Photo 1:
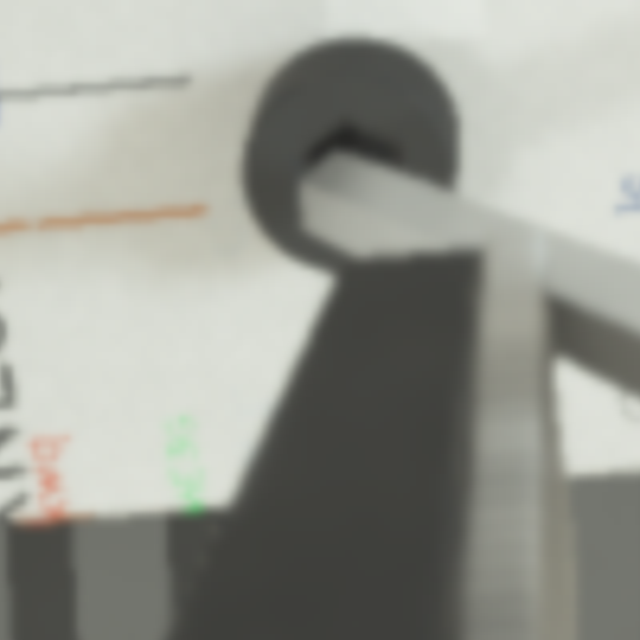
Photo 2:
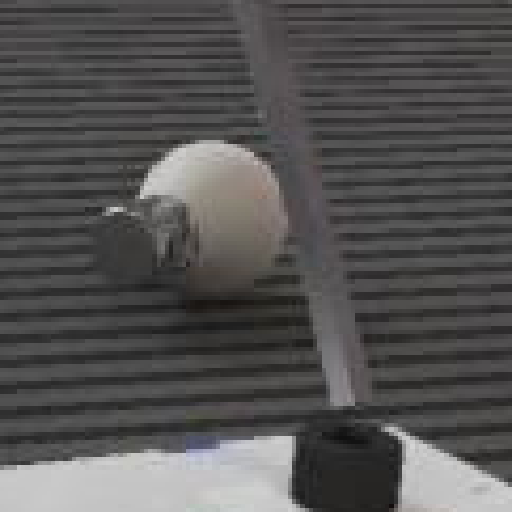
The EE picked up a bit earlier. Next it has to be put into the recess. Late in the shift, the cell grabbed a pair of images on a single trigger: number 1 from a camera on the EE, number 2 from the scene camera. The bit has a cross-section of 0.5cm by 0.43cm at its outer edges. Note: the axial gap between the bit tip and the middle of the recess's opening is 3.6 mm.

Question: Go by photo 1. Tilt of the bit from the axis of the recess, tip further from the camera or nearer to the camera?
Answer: further
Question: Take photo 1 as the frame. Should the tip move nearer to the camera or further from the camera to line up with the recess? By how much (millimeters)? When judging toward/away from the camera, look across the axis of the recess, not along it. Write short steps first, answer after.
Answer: Photo 1: tip at [342, 198], recess at [348, 176]
Photo 2: tip at [354, 403], recess at [350, 437]
Let g be the gap along the axis, d the offset away from photo 1's camera, and s the offset to the right in photo 1
s ≈ -0.1 mm
In photo 1 it looks 1.1 mm out along the axis: 0.33 g + 0.95 d = 1.1
In photo 2 it looks 3.4 mm out along the axis: 0.96 g + 0.11 d + 0.27 s = 3.4
Solving: g = 3.6 mm, d = -0.1 mm
Answer: further, 0.1 mm
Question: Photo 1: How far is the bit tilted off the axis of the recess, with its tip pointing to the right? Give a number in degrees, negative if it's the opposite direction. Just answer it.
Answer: -11
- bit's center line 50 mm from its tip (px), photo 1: [593, 308]
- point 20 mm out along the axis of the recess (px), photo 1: [322, 314]
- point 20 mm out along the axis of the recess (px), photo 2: [370, 248]
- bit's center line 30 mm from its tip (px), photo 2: [283, 117]
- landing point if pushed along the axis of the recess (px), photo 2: [350, 437]
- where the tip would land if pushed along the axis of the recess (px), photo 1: [346, 175]
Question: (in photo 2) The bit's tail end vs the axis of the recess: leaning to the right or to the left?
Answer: left
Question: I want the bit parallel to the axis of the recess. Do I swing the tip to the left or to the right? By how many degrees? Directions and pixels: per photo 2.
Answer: left, 20°
